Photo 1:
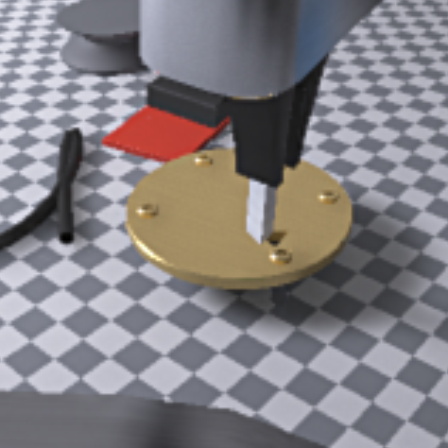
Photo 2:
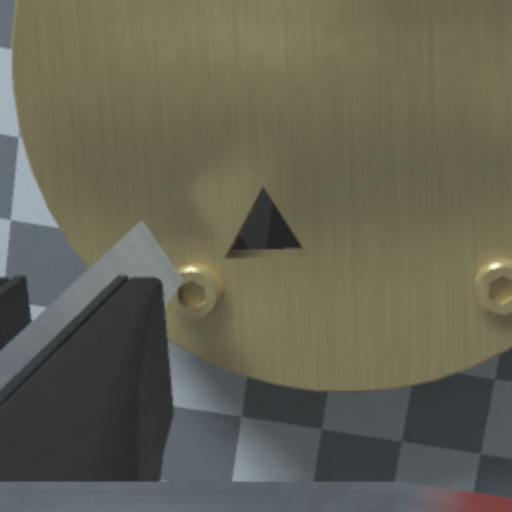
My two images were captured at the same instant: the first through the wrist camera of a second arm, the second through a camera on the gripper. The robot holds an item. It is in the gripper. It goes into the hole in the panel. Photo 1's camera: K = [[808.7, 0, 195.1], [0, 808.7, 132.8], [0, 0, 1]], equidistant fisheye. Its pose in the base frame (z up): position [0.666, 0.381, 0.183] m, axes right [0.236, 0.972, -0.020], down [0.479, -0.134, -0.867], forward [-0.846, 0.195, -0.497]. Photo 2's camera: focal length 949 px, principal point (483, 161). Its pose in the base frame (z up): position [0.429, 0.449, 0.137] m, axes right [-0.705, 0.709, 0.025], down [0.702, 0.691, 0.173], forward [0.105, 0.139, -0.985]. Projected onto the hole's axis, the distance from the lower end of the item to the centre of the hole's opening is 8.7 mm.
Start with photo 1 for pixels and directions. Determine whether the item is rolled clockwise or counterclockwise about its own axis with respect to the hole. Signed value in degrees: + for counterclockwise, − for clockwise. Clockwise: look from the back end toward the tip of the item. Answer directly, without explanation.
0

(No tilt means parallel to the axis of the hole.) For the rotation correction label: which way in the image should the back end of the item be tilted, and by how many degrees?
Left, 3°

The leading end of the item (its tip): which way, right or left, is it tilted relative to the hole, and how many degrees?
Left, 3°

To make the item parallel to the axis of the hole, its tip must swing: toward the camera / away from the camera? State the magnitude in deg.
away, 1°

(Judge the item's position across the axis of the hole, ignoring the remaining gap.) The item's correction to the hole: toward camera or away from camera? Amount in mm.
Away from camera, 11 mm.

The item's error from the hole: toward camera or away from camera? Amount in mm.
Toward camera, 11 mm.
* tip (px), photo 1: (260, 235)
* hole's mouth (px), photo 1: (273, 236)
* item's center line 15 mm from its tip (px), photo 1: (263, 195)
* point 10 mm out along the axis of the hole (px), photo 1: (275, 211)
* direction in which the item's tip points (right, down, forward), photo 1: [-0.03, 0.87, 0.48]
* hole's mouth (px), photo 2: (265, 234)
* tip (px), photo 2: (144, 261)
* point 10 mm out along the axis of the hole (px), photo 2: (247, 256)
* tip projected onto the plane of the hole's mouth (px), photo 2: (168, 241)
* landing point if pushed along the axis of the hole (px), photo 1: (259, 257)
